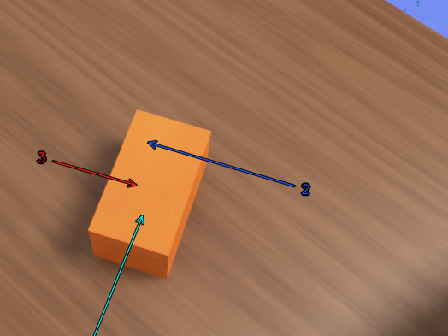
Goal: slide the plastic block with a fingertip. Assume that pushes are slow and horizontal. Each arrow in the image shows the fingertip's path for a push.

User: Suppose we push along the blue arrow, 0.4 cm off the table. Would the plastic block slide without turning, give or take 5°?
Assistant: No.
